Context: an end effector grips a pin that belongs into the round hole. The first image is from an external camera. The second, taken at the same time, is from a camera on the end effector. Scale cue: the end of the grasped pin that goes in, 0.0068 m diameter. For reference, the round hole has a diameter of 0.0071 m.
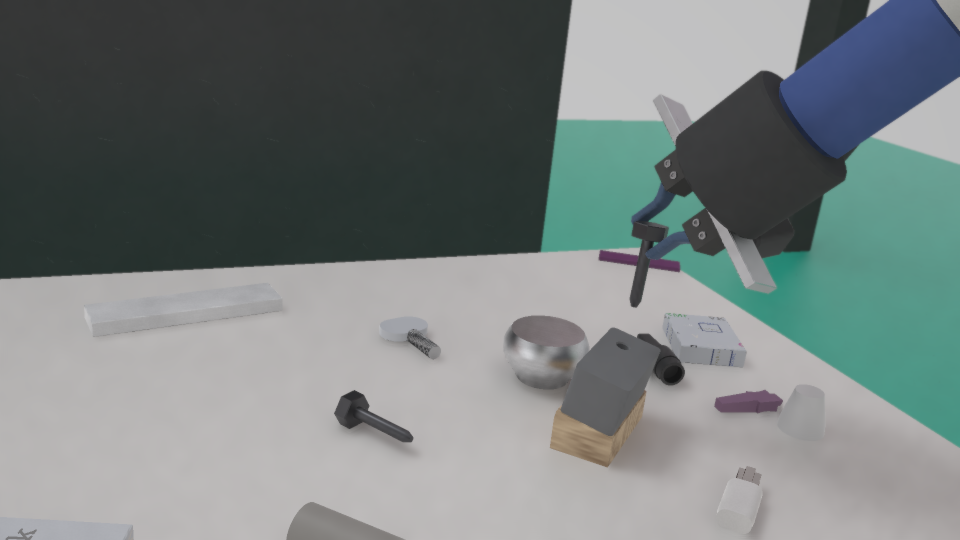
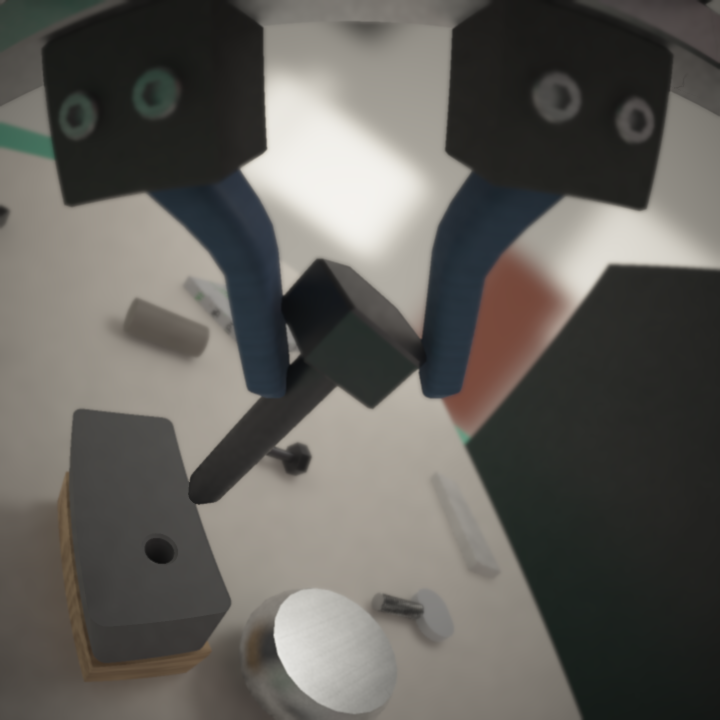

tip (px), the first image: x=633, y=306
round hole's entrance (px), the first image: x=623, y=345
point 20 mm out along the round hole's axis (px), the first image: x=634, y=316
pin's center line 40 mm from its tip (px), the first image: x=648, y=237
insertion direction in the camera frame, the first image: [-0.26, 0.87, 0.42]
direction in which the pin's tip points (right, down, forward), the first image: [-0.17, 0.96, 0.21]
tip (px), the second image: x=196, y=496
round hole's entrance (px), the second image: x=159, y=549
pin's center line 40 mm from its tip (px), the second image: x=339, y=348
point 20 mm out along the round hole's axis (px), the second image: x=175, y=497
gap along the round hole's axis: 24 mm
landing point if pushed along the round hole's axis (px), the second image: x=173, y=558
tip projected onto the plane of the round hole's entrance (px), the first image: x=620, y=342

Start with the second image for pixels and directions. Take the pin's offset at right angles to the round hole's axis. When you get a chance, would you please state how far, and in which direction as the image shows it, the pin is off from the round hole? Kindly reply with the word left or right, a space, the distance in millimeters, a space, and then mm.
right 4 mm

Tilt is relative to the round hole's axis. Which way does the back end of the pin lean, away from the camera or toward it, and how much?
Toward the camera, 4 degrees.

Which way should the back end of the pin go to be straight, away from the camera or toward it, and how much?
Away from the camera, 4 degrees.

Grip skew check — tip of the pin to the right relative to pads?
no

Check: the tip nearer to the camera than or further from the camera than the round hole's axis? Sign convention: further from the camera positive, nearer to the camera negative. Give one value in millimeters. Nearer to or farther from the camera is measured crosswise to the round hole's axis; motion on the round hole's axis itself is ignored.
-1

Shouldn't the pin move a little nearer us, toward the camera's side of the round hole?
No

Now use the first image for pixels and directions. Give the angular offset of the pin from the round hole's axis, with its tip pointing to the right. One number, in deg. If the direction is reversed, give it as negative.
9

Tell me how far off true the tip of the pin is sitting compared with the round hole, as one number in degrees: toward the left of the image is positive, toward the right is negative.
-9°
